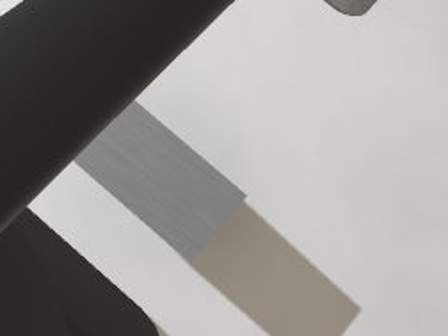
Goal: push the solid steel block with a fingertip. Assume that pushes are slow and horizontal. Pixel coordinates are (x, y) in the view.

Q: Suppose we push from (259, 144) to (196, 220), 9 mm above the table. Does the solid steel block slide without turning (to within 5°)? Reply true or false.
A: false

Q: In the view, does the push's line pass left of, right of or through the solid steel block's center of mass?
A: Right of it

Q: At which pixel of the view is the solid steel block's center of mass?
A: (155, 173)

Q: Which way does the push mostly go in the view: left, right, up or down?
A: down
